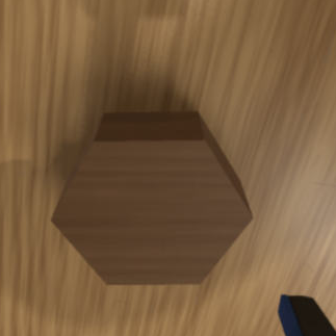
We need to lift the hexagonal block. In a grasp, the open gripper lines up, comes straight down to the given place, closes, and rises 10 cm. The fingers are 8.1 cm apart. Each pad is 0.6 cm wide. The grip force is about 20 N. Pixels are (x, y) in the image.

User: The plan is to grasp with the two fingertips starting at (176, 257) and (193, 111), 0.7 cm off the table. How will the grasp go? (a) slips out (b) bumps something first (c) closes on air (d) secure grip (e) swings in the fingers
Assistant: d
